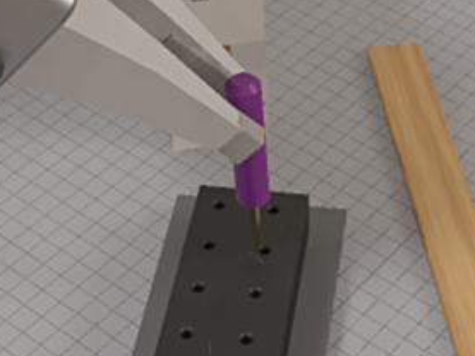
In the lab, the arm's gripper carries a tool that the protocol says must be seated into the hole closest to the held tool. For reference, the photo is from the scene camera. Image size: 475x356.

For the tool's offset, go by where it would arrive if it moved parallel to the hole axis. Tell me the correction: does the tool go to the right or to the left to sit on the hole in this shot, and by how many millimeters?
To the right, 2 millimeters

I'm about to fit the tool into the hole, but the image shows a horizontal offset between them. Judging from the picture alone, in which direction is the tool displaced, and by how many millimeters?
Left, 2 mm.

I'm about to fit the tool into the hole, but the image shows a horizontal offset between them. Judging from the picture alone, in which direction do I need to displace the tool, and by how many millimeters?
Right, 2 mm.
